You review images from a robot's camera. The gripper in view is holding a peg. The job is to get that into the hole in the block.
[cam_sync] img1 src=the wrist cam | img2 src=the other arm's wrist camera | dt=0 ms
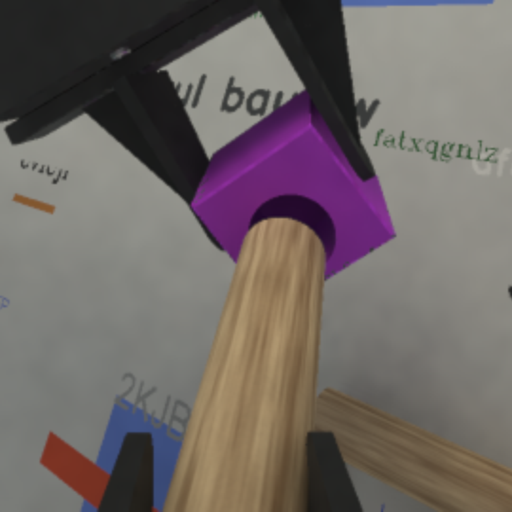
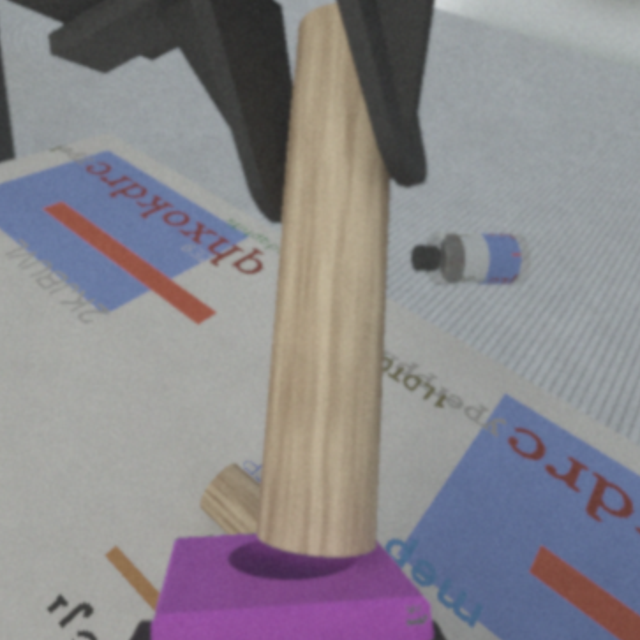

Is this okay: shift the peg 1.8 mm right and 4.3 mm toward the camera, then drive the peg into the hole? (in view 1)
No. Swing the peg's back end 4° right and 5° toward the camera, pivoting on its tip. Then make that move, and slide it straight in.
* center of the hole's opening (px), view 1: (291, 235)
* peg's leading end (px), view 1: (283, 255)
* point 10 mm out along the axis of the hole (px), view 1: (290, 256)
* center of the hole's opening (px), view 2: (293, 555)
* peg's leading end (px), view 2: (315, 537)
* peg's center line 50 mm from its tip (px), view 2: (333, 245)
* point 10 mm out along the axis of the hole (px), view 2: (291, 489)
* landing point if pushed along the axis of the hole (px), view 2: (316, 549)
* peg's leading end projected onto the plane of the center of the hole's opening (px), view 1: (283, 251)
